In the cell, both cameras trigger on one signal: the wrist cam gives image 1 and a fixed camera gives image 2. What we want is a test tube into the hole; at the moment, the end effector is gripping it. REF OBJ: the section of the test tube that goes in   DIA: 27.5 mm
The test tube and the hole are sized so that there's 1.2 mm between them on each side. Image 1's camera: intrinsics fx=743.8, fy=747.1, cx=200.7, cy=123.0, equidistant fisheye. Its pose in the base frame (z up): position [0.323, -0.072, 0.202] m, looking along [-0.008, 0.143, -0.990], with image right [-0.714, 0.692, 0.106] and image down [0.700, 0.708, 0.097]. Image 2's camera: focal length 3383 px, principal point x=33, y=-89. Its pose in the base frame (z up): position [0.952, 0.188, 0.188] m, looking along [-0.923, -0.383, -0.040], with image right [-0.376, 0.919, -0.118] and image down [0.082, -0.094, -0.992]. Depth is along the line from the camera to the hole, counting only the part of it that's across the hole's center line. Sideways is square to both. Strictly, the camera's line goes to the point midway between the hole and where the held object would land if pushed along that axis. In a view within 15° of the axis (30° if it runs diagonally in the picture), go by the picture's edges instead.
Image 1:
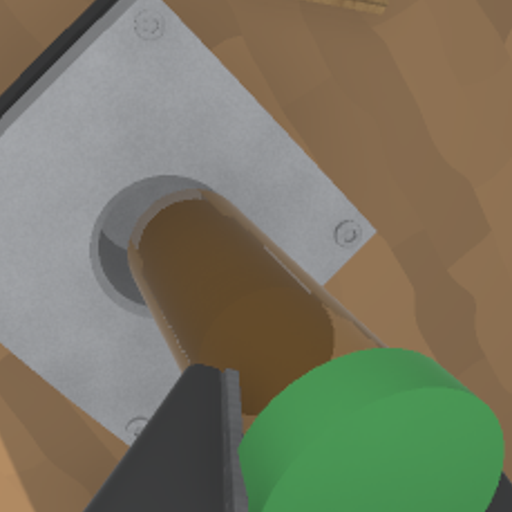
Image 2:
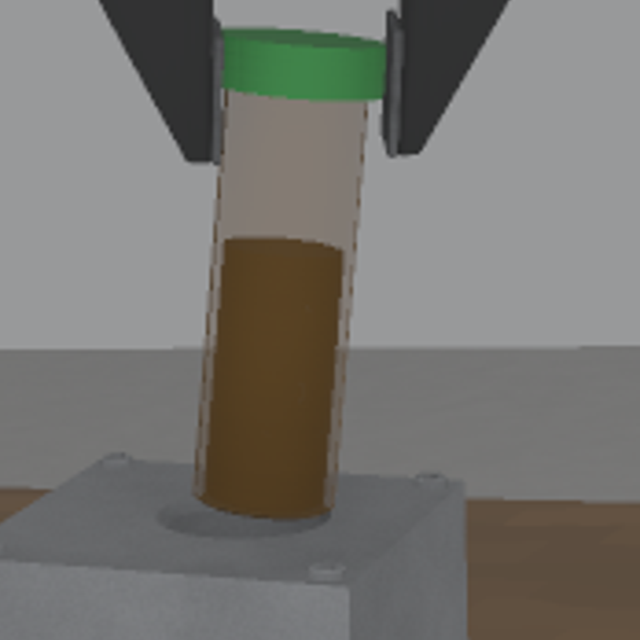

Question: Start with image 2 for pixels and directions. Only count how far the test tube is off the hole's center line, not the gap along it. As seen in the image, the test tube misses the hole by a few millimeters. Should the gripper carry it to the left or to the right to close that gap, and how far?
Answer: To the left, 3.8 mm

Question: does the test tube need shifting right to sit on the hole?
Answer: no

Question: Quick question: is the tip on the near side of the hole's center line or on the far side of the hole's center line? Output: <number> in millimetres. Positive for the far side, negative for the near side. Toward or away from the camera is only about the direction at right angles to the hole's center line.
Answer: 2.8

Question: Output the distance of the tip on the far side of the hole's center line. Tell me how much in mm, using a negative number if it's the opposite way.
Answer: 2.8

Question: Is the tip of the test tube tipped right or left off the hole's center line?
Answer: left

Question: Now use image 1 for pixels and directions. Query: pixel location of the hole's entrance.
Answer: x=166, y=249

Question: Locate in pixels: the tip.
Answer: x=188, y=247

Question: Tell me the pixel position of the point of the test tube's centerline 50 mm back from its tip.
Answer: x=268, y=353

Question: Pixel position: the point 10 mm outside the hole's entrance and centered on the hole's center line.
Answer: x=172, y=265

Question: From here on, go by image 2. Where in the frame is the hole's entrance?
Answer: x=243, y=515

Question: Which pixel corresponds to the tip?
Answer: x=263, y=503

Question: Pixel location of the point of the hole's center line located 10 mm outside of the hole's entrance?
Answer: x=241, y=464

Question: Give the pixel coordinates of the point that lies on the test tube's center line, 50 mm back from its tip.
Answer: x=284, y=247

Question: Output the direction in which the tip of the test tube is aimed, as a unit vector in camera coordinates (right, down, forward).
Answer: [-0.08, 1.00, 0.06]

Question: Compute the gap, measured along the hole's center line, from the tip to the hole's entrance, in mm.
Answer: 1.5 mm

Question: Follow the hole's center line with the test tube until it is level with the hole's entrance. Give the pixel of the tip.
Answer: x=263, y=511

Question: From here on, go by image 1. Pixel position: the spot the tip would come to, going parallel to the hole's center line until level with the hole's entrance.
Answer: x=187, y=245

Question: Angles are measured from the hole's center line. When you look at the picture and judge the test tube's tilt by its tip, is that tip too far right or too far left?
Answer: The tip is too far left.

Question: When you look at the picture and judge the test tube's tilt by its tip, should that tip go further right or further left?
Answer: The tip should go further right.
